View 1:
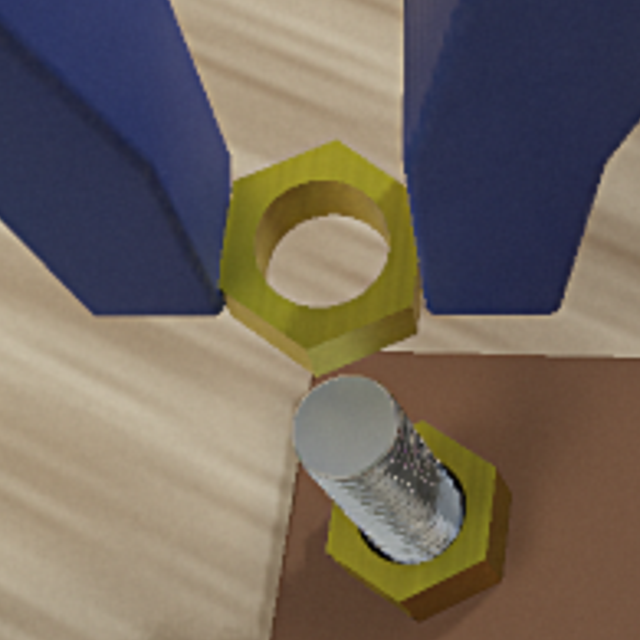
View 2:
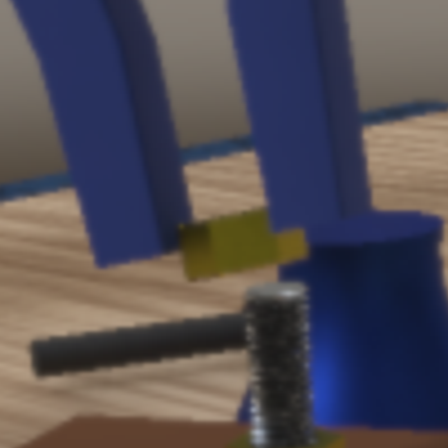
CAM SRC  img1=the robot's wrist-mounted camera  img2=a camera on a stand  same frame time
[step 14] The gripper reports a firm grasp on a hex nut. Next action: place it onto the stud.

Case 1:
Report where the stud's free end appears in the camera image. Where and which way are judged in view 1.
(343,425)

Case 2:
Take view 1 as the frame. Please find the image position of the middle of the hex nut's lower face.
(331,275)

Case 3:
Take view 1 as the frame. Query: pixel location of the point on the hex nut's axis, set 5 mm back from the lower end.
(324,251)

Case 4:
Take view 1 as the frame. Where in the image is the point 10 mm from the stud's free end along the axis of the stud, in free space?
(300,372)

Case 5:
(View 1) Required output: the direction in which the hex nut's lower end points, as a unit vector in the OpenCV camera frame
[-0.02, 0.31, 0.95]

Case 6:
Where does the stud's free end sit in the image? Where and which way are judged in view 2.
(275,288)

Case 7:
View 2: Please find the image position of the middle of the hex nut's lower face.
(247,269)

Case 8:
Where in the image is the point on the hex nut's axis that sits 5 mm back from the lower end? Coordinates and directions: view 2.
(239,228)

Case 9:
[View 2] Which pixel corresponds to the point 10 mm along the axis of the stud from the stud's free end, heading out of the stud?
(270,207)

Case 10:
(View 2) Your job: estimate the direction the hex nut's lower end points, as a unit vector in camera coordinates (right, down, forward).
[0.21, 0.98, -0.02]

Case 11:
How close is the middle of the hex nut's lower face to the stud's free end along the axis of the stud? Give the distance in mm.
4.4 mm

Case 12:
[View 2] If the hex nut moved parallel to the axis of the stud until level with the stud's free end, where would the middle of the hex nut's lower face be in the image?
(250,305)

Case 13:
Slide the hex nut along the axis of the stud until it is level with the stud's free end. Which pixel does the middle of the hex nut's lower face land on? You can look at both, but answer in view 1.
(349,301)

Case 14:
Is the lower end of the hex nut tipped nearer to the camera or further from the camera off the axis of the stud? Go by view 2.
Nearer

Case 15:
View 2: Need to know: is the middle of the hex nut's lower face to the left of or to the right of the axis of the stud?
Left

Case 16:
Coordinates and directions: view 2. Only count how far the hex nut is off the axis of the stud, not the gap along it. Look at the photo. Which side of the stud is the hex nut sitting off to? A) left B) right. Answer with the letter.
A

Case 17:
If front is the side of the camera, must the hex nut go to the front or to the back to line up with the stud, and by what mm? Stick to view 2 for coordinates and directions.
To the back, 8.9 mm.

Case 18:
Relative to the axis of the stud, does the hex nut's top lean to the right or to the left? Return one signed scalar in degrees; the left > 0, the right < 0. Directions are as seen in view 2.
8.2

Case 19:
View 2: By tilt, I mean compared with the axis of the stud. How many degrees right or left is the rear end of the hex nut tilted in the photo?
8.2° left.
